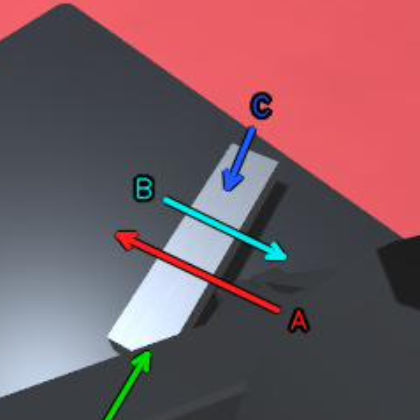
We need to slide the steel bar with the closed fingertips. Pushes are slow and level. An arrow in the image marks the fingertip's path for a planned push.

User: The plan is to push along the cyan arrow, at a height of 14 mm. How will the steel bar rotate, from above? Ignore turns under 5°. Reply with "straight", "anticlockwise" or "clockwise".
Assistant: clockwise
